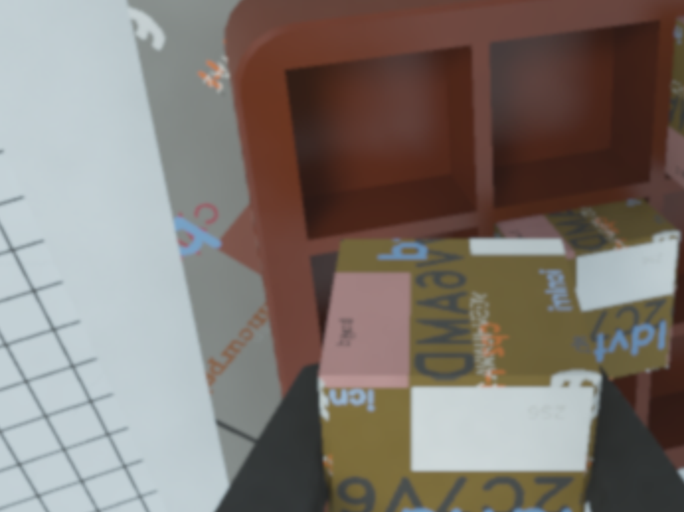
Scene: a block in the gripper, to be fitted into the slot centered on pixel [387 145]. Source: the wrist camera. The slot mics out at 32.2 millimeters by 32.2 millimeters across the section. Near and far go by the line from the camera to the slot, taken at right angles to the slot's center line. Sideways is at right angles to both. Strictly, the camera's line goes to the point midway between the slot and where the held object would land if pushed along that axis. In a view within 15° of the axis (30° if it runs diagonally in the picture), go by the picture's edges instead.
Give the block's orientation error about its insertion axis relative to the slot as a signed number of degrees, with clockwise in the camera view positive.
3.5°

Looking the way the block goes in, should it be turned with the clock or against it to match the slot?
Against it

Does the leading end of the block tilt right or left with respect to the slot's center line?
right

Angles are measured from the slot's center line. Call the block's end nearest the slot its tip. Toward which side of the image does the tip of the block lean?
Right

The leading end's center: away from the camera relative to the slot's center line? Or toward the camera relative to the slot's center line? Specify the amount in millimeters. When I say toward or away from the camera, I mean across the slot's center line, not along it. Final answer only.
away, 13.8 mm

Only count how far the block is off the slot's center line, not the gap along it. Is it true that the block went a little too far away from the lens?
Yes
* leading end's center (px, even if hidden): (449, 326)
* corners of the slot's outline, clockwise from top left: (284, 69), (471, 44), (477, 211), (307, 240)
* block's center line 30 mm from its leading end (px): (456, 472)
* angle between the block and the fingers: 0.0°
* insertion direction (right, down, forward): [-0.24, -0.42, 0.87]
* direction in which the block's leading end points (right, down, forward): [0.00, -0.45, 0.89]
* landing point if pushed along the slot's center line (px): (394, 219)
